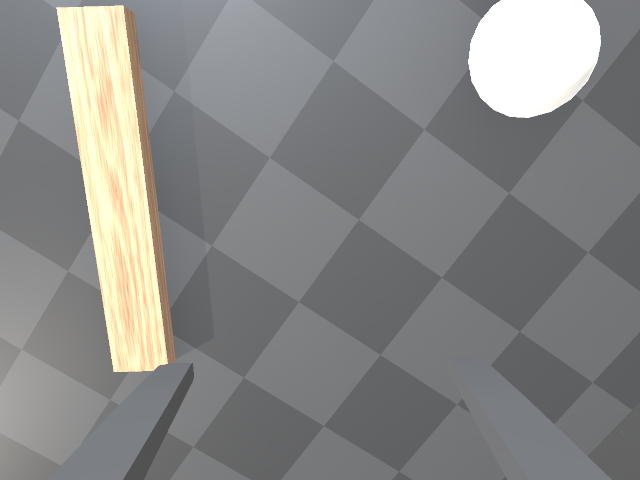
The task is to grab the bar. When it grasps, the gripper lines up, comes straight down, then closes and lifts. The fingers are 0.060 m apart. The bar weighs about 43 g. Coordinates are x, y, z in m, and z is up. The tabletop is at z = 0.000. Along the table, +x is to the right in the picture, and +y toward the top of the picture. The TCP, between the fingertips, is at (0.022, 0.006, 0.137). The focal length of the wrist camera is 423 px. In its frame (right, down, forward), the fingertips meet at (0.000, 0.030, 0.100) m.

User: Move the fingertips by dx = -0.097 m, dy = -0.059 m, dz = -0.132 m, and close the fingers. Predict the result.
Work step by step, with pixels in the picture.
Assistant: Open fingertips: (95, 343) and (201, 340)
Their height above the table: 0.005 m
Way in: clear.
The fingers overlap it by 0.007 m from their tips.
Width at the pads: 0.030 m
Once gripped, the pads press on it head-on.
Weight: about 43 g
Center of mass: (123, 204), 0.079 m horizontally from the middle of where it's gripped
The pads can hold that.
Answer: It's held firmly, and lifts cleanly.
